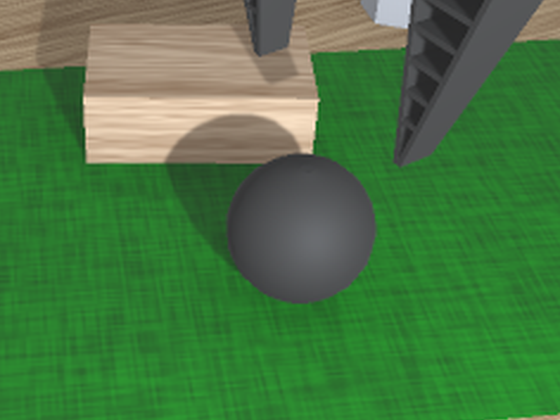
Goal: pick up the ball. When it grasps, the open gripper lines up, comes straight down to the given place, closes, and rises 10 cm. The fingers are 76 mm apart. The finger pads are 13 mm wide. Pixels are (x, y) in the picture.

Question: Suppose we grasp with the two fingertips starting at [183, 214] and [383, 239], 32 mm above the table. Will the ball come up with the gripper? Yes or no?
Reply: Yes
